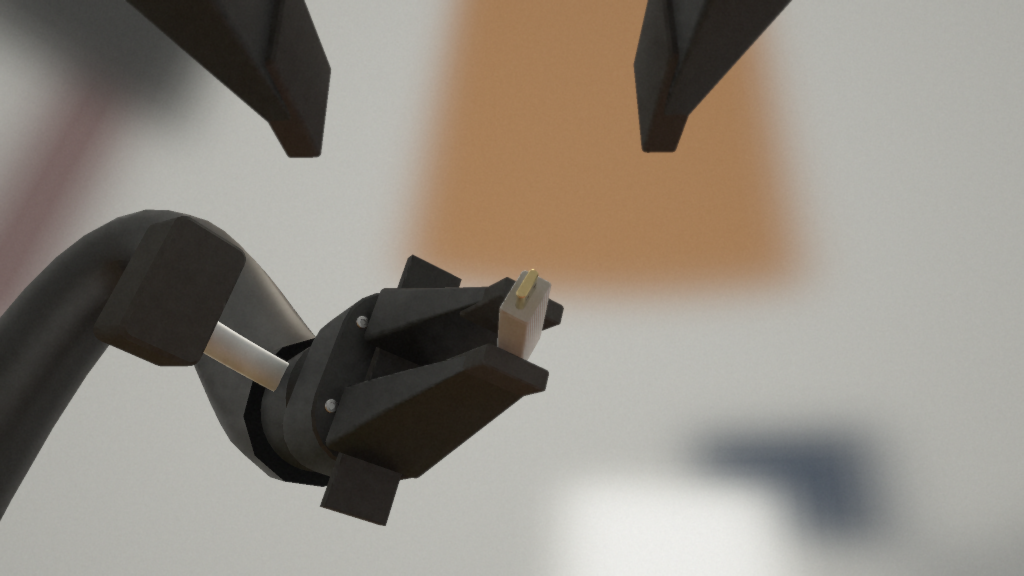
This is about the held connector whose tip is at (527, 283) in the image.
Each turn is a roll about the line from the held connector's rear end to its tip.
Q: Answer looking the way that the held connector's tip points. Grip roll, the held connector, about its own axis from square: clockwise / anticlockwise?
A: Anticlockwise
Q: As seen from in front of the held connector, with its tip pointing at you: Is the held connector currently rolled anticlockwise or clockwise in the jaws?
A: Clockwise
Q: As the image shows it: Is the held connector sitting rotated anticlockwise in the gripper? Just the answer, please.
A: No
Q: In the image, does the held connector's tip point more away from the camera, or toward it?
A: Toward
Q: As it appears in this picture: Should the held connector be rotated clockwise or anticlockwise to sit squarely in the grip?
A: Anticlockwise
